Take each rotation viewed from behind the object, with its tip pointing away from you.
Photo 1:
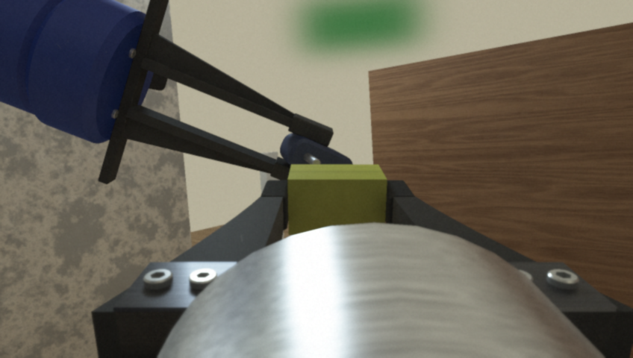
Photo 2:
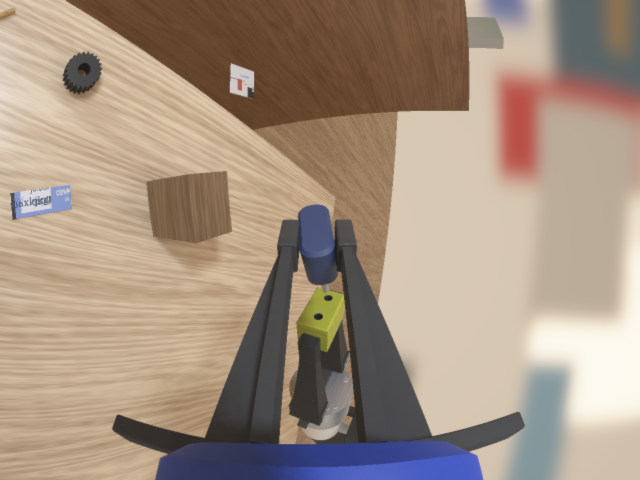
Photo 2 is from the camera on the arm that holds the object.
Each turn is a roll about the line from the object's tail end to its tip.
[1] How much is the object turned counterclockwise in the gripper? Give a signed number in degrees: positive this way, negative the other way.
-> 4

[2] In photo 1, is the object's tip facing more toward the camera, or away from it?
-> Toward
